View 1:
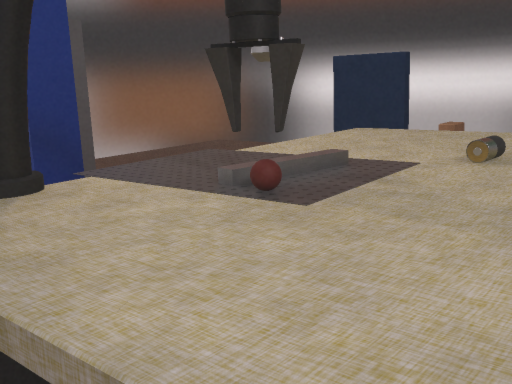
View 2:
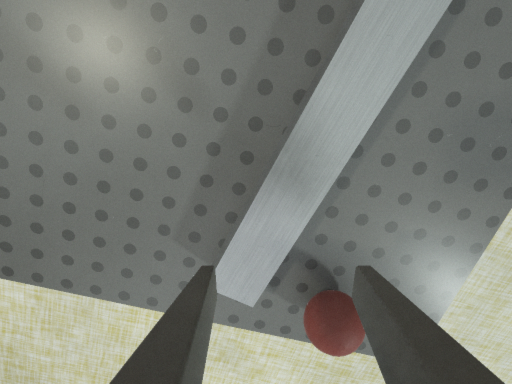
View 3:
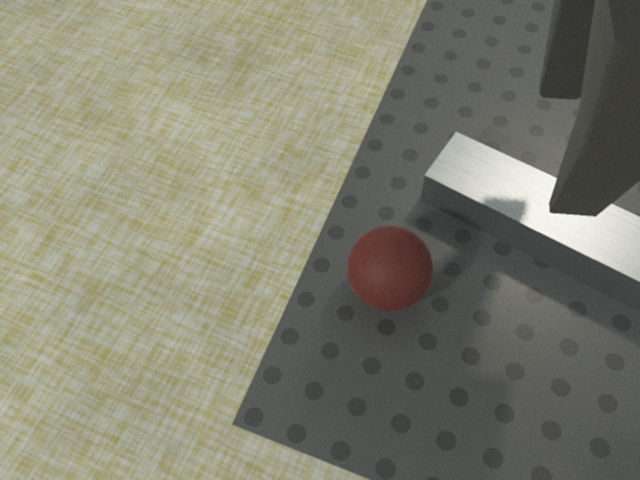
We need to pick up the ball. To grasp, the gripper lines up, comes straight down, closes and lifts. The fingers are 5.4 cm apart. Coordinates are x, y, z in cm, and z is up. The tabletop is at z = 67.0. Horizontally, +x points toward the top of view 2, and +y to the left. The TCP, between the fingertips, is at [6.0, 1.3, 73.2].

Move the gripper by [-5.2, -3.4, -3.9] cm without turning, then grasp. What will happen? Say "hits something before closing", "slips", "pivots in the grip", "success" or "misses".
success

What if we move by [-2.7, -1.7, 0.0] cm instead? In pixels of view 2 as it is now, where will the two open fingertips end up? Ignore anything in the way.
[259, 333] and [386, 333]

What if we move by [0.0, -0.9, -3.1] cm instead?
[243, 241] and [353, 241]
